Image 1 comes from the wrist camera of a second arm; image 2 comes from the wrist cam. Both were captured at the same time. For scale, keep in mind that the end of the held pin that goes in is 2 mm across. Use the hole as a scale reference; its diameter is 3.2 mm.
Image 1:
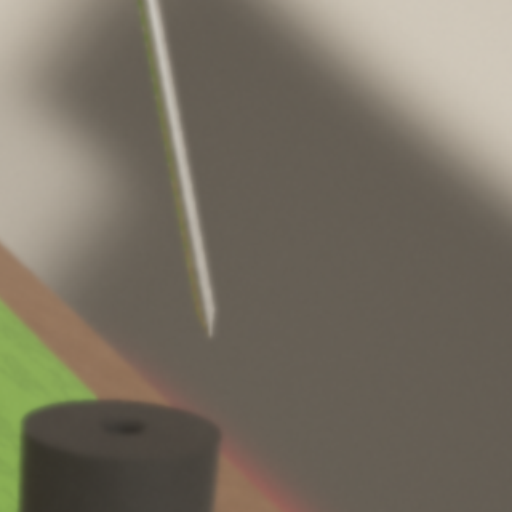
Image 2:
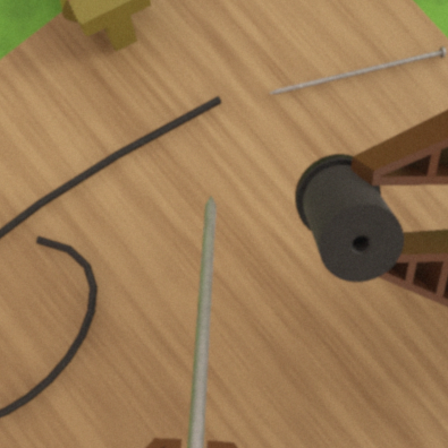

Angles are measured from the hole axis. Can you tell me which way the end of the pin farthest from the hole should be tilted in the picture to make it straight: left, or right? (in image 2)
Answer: Right
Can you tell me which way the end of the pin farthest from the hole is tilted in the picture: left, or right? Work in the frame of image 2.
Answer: Left
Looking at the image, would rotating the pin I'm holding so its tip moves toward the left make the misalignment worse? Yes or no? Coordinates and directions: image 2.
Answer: No
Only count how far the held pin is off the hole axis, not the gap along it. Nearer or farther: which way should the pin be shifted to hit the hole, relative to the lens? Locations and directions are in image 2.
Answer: Farther
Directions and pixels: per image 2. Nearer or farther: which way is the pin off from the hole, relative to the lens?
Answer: Nearer
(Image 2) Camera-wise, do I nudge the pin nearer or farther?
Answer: farther
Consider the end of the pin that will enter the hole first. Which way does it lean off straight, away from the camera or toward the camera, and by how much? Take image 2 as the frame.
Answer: Toward the camera, 15°
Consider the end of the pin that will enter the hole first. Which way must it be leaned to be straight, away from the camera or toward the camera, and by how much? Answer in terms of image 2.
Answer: Away from the camera, 15°
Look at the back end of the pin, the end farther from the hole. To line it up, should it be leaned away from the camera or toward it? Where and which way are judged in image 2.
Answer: Toward it
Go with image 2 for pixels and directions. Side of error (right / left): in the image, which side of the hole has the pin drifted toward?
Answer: Left
